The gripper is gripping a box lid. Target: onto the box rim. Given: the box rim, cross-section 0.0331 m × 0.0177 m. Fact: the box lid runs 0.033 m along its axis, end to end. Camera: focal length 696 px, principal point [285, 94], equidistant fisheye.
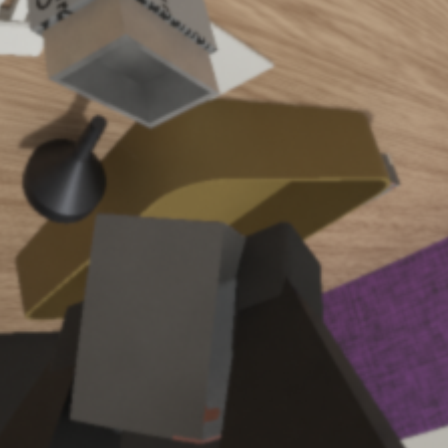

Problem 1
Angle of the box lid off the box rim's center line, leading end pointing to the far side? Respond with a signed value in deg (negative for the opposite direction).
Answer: -7.2

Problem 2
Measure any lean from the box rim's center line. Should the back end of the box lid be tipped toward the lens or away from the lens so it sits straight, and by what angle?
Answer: Toward the lens, 7.2°

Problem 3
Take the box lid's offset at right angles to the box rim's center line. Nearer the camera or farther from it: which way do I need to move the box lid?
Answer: Nearer the camera.

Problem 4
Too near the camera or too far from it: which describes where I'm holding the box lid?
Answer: Too far from it.

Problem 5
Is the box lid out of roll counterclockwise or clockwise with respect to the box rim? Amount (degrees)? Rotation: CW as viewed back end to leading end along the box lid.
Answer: Clockwise, 11.9°

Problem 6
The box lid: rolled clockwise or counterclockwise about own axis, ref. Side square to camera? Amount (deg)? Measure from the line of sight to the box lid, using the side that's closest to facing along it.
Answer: Counterclockwise, 20.2°

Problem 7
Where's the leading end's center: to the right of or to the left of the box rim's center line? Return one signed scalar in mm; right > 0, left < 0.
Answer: 3.8

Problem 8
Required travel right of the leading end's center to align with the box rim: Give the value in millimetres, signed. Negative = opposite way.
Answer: -3.8

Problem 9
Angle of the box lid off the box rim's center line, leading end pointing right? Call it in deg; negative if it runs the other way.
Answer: 20.9

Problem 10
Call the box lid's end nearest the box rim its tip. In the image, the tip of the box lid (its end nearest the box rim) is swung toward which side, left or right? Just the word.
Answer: right

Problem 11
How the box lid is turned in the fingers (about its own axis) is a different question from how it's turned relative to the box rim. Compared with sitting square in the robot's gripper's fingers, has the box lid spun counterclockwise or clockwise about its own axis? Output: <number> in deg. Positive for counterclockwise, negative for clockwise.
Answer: -12.7

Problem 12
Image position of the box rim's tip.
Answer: [139, 86]

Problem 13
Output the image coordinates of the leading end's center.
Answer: [197, 238]

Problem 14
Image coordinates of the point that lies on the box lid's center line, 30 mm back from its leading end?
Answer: [179, 405]

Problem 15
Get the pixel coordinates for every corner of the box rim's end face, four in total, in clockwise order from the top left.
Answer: [47, 78], [125, 33], [220, 93], [150, 127]

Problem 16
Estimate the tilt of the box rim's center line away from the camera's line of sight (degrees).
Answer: 60.9°

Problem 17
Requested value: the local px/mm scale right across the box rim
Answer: 5.2

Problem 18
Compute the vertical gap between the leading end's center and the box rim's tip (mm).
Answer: 30.3 mm

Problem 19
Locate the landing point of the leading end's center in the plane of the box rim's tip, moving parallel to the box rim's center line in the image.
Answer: [161, 93]
